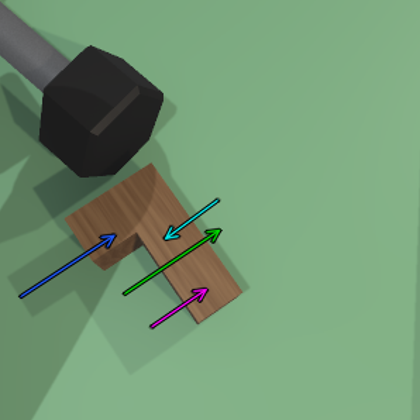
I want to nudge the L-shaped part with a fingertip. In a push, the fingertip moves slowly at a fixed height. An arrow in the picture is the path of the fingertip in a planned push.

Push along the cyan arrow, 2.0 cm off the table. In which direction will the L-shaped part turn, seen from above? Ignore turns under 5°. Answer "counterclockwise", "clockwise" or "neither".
neither
